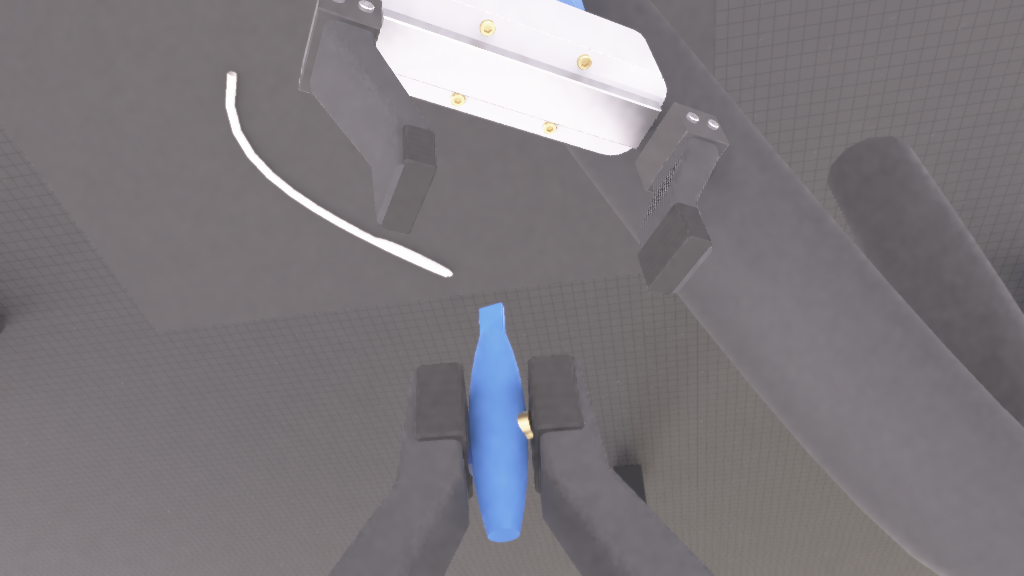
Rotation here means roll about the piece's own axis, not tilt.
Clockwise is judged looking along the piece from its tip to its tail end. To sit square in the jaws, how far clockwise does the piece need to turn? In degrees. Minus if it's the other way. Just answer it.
-18
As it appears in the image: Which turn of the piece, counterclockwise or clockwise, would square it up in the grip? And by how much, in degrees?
Clockwise, 18 degrees
